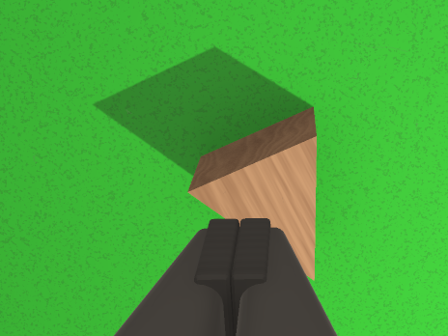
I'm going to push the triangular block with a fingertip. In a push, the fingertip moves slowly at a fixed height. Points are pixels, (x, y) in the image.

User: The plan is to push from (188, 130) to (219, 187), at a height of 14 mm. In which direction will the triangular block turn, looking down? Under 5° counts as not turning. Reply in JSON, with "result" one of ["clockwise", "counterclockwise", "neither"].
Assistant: {"result": "counterclockwise"}
